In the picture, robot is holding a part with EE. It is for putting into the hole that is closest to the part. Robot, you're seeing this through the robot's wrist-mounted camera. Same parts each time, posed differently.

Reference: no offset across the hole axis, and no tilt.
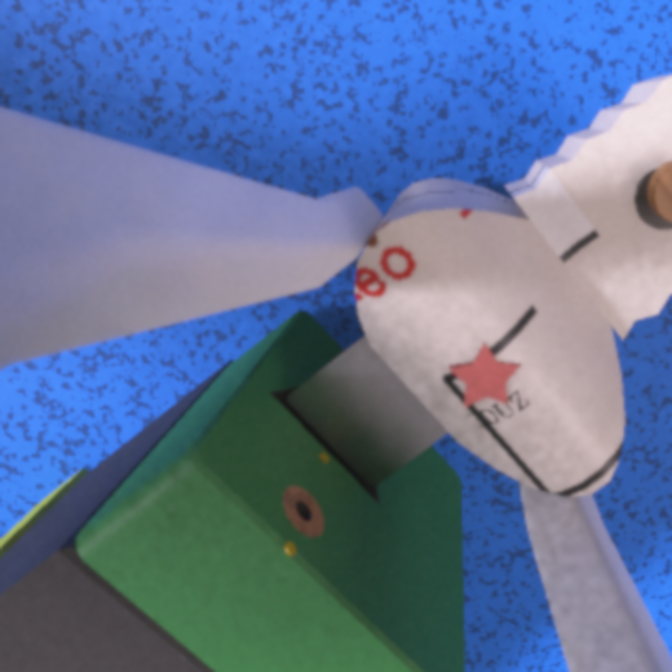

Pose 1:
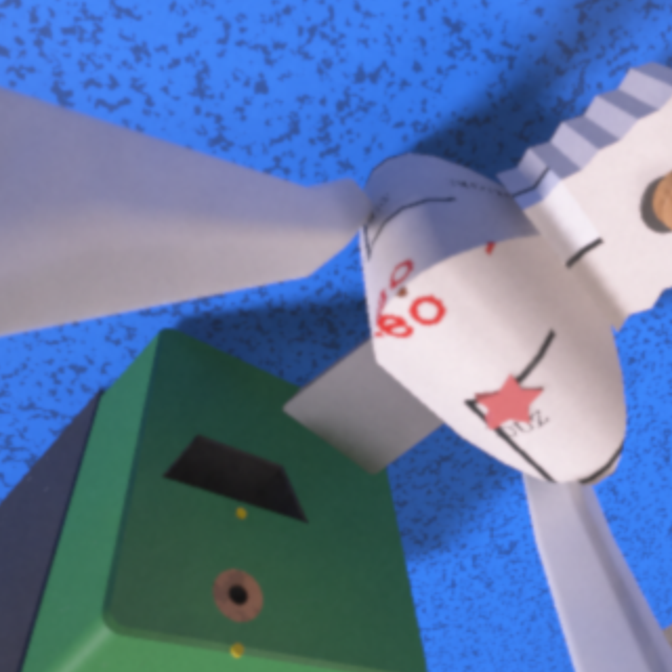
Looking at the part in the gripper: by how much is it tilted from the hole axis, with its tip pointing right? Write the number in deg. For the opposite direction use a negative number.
-8

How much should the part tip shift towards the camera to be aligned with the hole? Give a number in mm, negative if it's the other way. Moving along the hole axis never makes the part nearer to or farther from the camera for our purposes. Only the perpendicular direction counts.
4.4

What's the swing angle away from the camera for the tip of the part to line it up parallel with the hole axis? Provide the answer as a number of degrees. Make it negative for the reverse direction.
5

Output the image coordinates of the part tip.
x=328, y=428

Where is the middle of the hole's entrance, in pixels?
x=241, y=475

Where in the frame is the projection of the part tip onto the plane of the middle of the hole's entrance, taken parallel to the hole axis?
x=273, y=484

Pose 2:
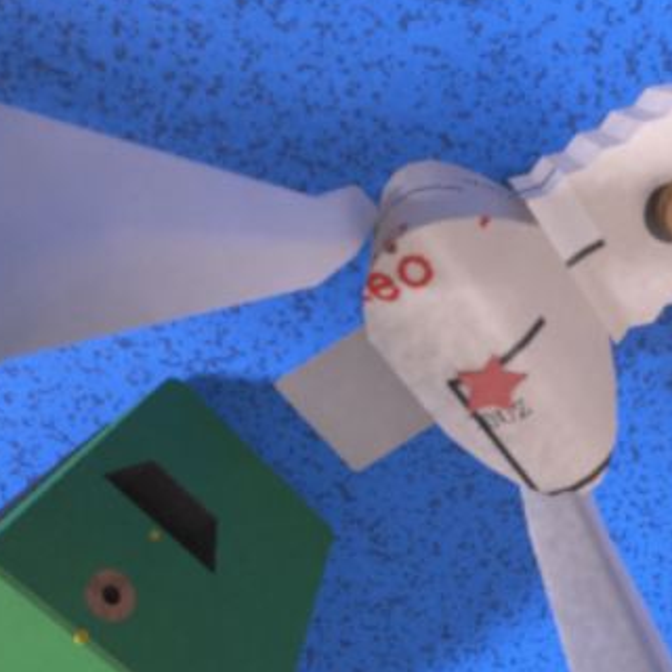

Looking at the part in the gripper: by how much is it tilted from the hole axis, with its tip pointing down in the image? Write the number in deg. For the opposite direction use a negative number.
-5

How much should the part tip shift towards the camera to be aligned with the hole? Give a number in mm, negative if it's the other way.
-6.6

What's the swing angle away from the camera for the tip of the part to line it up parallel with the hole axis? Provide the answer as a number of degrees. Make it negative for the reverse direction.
1

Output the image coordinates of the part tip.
x=318, y=417

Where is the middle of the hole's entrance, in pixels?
x=173, y=507

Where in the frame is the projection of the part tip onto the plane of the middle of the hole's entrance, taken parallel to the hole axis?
x=166, y=534

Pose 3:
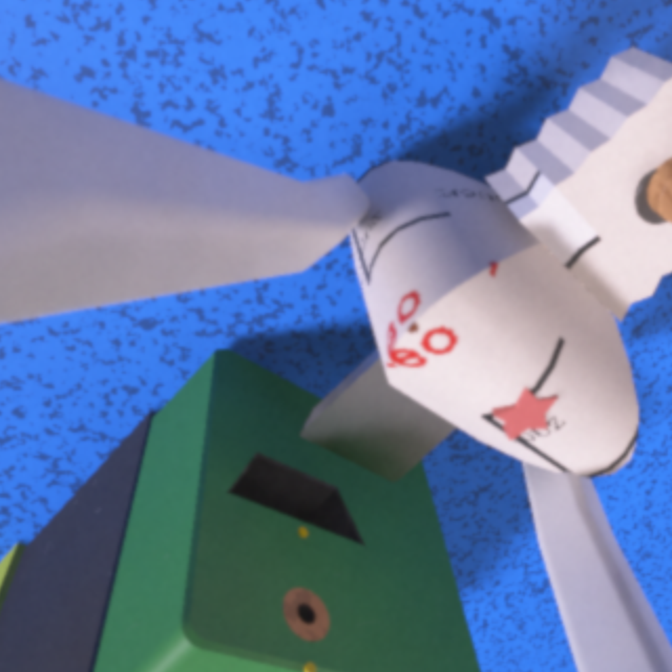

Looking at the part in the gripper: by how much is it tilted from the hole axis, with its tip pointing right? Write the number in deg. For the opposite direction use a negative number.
-2

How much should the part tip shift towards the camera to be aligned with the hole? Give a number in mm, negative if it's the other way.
5.8

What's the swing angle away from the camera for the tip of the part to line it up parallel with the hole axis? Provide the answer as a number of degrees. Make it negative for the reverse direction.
1

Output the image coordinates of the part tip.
x=345, y=444

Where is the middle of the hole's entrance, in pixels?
x=300, y=494

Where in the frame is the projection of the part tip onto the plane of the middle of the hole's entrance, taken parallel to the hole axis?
x=309, y=480

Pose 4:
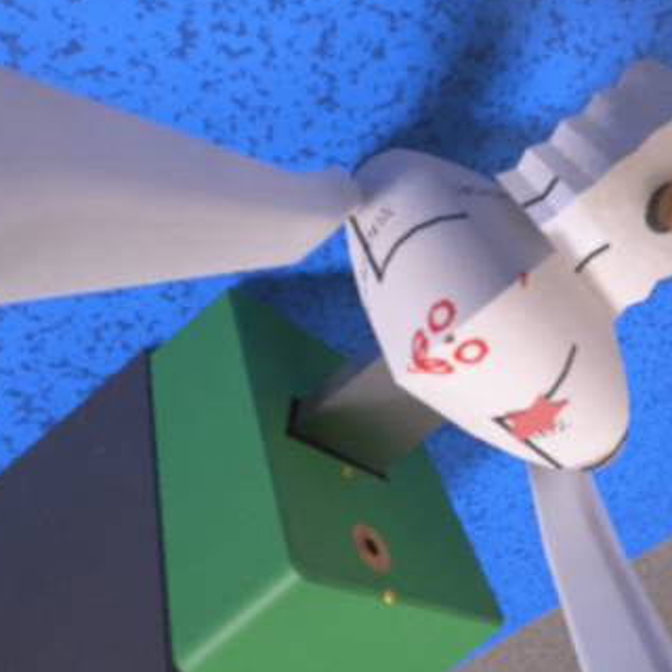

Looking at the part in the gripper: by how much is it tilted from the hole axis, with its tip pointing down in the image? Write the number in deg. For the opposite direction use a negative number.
-1

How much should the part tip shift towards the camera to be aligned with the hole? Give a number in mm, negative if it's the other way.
-0.8

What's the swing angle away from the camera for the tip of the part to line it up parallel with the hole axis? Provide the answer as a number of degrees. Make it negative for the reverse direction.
-1

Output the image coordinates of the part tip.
x=333, y=436

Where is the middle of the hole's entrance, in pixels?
x=334, y=436

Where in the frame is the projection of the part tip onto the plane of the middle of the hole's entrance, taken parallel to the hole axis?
x=332, y=436

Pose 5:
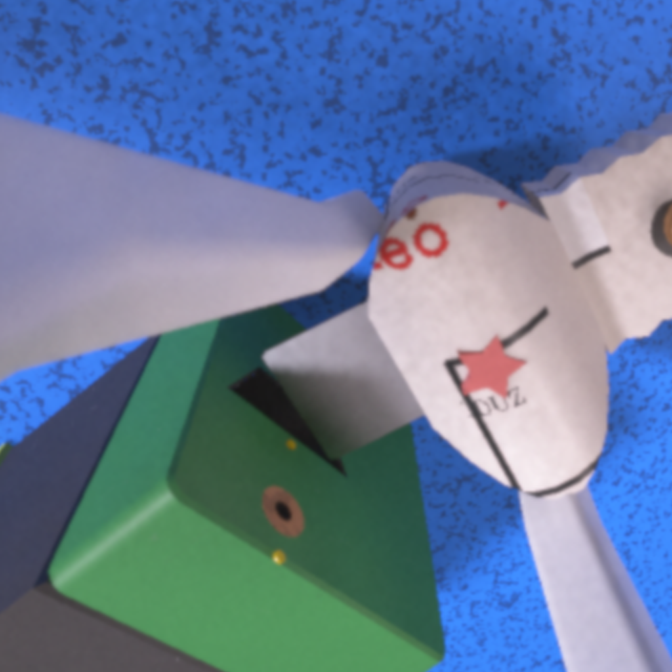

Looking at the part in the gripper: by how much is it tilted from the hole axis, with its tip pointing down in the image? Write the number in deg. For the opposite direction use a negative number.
-11

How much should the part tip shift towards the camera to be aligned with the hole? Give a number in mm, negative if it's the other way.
-2.8

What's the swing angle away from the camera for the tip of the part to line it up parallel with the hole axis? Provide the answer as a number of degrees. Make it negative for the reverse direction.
6

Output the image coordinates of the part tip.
x=300, y=398

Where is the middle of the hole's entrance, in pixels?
x=293, y=414

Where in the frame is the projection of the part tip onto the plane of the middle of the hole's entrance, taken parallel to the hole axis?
x=283, y=412

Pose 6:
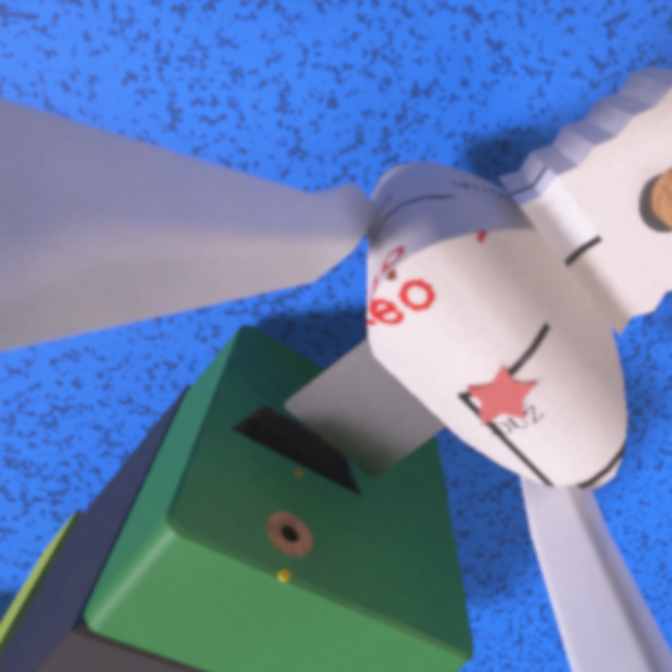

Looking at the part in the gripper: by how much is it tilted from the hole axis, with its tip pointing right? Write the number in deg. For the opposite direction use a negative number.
-11

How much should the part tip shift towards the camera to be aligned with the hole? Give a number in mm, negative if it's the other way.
-6.2

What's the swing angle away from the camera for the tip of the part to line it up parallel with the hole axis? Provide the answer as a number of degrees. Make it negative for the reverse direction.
3

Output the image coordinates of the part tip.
x=330, y=430

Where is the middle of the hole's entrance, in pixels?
x=302, y=444

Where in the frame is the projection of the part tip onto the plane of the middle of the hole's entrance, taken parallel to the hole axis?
x=300, y=464

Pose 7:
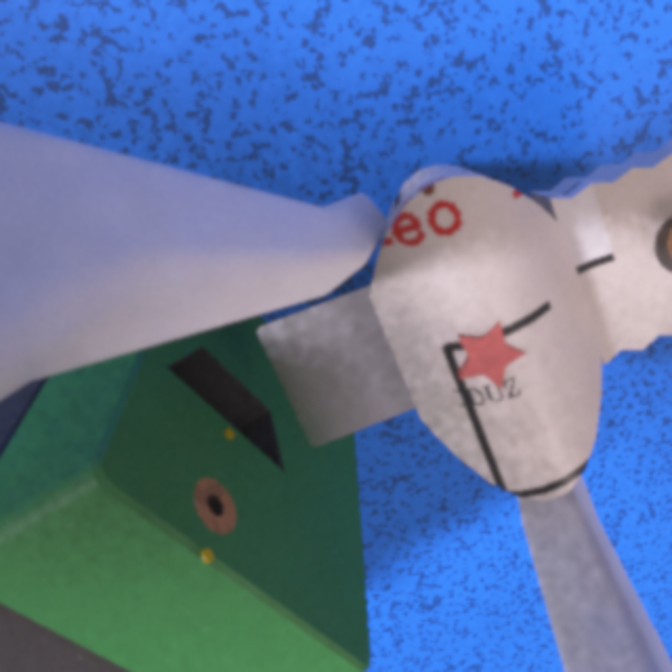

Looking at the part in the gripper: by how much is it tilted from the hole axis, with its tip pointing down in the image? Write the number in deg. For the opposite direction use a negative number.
-10

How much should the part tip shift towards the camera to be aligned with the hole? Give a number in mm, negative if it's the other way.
2.1

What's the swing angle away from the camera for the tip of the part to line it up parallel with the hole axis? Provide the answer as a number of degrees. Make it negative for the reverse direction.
6

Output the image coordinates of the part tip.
x=288, y=381

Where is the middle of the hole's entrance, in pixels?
x=234, y=400

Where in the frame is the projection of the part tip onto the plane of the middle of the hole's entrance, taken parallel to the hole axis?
x=244, y=407
